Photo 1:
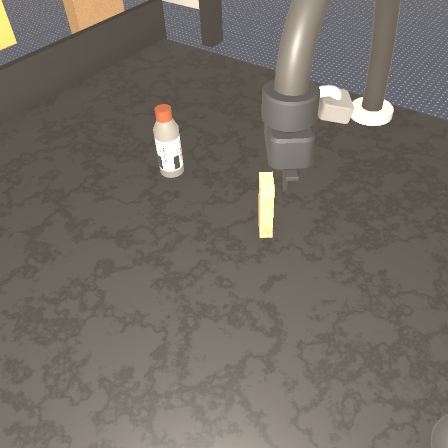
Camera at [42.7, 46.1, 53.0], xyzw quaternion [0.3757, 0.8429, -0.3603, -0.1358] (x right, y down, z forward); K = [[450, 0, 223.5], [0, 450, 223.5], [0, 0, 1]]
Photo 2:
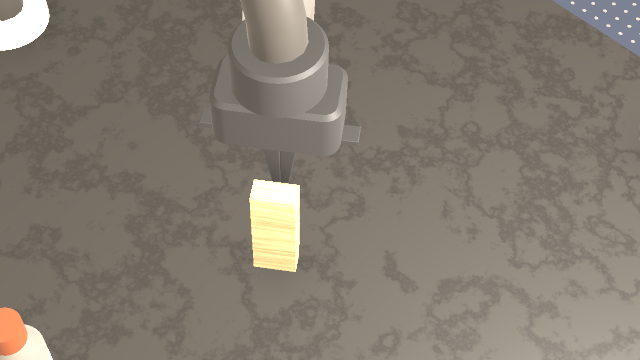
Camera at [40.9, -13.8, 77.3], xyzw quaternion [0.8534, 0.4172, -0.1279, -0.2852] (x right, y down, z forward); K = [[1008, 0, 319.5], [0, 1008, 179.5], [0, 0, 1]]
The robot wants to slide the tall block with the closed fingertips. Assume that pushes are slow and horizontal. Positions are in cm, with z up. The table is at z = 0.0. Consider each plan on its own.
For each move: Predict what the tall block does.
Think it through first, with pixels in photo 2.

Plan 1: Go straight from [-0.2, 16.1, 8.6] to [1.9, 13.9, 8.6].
Center of mass: [275, 227]
Path: [280, 179] to [274, 208]
The push is 8.6 cm up, and the edge of the base is 1.0 cm past the center of mass.
Tipping takes table friction over about 0.1, and most tables have more.
Answer: It starts to tip over.

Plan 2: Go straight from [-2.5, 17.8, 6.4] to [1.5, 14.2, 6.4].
Center of mass: [275, 227]
Path: [280, 168] to [275, 218]
The push is 6.4 cm up, and the edge of the base is 1.0 cm past the center of mass.
Tipping takes table friction over about 0.2, and most tables have more.
Answer: It starts to tip over.
